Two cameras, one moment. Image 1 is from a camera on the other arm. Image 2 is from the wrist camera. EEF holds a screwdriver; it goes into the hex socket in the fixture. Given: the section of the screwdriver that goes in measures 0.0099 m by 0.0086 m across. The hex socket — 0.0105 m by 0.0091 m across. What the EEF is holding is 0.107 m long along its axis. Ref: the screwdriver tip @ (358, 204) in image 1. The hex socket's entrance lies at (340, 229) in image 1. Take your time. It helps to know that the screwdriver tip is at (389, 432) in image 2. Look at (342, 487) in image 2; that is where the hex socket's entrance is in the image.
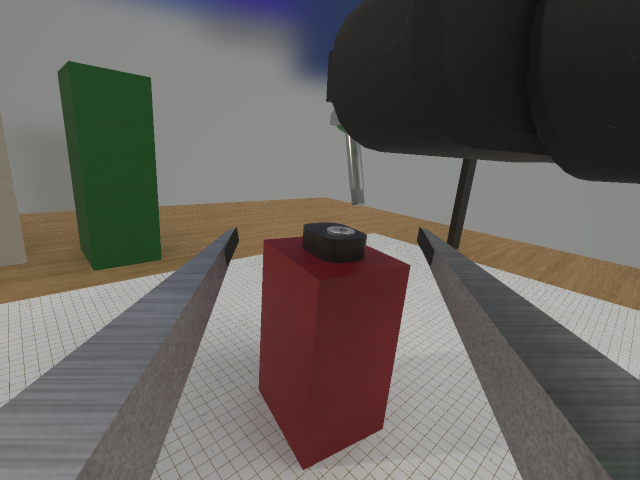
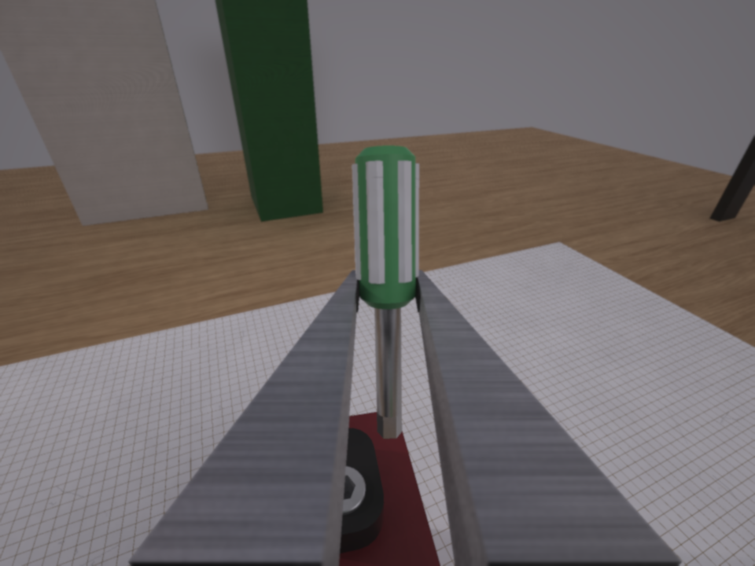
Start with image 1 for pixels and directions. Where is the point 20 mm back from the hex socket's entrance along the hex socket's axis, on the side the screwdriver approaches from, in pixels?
(344, 198)

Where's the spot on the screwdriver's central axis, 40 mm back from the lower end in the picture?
(353, 147)

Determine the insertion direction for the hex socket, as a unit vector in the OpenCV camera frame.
[-0.08, 0.96, 0.27]

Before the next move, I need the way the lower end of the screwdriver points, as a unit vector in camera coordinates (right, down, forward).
[0.08, 1.00, -0.05]

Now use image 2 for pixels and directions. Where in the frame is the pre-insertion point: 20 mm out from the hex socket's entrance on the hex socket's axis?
(339, 457)

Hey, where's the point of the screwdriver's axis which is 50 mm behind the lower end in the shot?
(387, 312)

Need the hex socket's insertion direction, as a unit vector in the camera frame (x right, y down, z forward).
[-0.01, 0.84, 0.54]

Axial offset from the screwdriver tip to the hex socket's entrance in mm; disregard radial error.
13.5 mm

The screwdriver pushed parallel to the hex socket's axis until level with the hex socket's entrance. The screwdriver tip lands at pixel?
(388, 452)

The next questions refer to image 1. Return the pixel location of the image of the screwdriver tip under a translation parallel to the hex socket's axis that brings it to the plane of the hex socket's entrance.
(356, 224)

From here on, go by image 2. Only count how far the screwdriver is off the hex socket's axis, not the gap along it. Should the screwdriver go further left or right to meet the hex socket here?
left

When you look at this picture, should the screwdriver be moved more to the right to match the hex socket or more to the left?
left

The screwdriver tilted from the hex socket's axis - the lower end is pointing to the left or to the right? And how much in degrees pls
Right, 1 degree

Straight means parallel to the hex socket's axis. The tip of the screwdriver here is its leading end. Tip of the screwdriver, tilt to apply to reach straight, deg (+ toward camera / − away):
-21°

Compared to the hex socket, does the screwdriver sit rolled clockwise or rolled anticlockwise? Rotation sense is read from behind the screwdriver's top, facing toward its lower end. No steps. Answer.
Clockwise

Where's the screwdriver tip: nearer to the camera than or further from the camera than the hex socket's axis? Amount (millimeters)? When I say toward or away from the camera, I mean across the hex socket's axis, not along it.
Further, 13.8 mm

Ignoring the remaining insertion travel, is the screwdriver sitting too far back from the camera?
Yes.

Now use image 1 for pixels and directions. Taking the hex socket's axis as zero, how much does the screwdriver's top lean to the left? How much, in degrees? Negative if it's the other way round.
11

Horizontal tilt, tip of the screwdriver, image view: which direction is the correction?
Left
